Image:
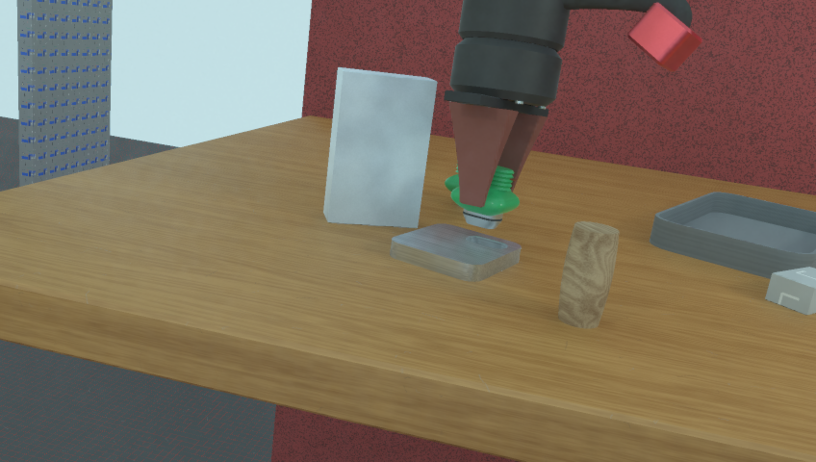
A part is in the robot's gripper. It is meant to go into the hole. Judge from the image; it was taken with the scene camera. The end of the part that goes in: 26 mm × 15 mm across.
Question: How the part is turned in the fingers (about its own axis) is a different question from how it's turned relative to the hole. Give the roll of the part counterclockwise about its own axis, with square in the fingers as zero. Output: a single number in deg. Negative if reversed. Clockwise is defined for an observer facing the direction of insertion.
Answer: 0
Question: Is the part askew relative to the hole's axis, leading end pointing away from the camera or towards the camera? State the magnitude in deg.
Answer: 1° towards
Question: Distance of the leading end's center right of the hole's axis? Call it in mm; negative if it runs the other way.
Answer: -4.9
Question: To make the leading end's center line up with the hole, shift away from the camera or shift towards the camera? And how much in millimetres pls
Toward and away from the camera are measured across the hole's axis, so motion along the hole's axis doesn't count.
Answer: Unclear from this view: somewhere between 20.0 mm towards and 10.0 mm towards. I'd look again from closer, or from another side.
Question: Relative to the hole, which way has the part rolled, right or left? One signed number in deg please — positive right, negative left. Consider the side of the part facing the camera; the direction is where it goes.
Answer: -2
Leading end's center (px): [481, 225]
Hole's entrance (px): [486, 242]
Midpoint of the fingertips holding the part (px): [484, 204]
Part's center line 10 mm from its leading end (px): [483, 209]
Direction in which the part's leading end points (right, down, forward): [-0.13, 0.96, 0.24]
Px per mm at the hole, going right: 1.6
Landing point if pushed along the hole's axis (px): [479, 233]
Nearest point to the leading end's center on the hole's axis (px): [487, 233]
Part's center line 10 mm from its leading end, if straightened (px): [483, 210]
